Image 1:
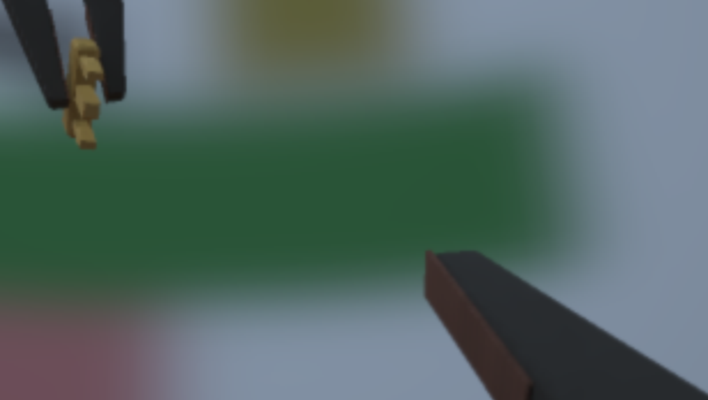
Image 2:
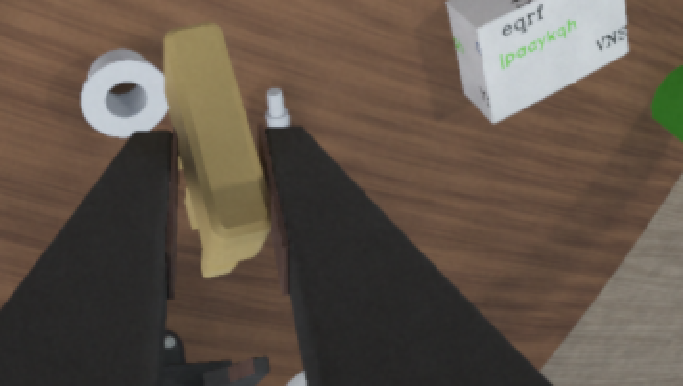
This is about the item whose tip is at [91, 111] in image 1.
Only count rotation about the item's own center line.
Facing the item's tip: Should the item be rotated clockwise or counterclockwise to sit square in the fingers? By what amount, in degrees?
counterclockwise, 12 deg
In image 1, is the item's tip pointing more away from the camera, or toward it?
toward
